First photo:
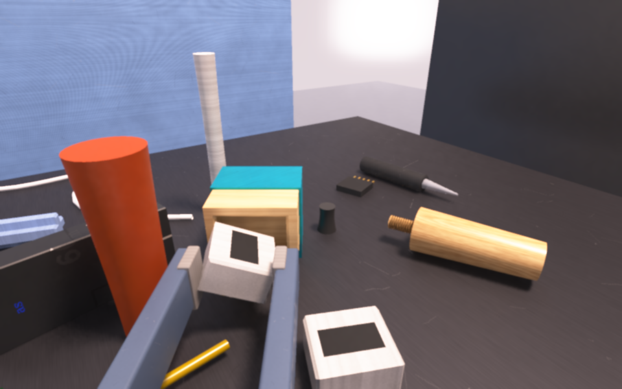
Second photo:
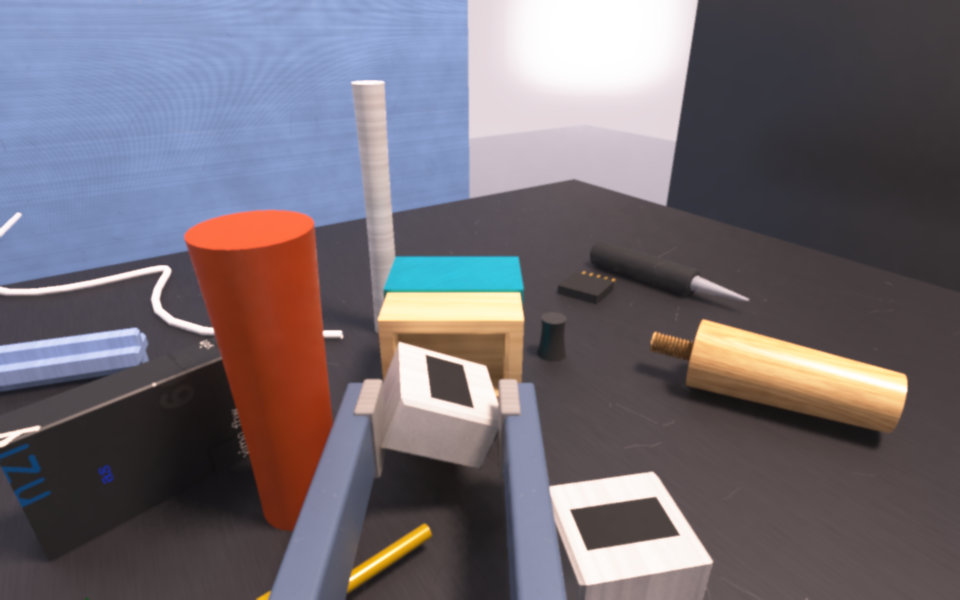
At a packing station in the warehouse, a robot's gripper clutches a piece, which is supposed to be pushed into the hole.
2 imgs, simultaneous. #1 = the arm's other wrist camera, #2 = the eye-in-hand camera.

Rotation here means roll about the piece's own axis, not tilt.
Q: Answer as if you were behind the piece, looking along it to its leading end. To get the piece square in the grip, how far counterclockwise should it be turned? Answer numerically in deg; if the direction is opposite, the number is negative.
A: 22
